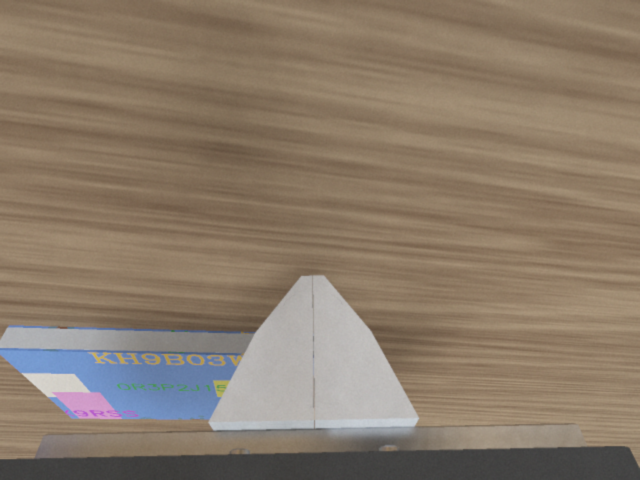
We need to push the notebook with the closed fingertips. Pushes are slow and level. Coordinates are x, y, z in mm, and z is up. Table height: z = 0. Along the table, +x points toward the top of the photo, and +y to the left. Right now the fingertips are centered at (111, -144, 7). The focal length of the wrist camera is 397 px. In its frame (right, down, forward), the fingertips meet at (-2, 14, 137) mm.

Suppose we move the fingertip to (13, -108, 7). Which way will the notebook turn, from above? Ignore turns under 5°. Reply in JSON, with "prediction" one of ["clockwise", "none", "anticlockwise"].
{"prediction": "clockwise"}

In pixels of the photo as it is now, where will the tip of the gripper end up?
(246, 390)

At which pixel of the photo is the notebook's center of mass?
(181, 380)
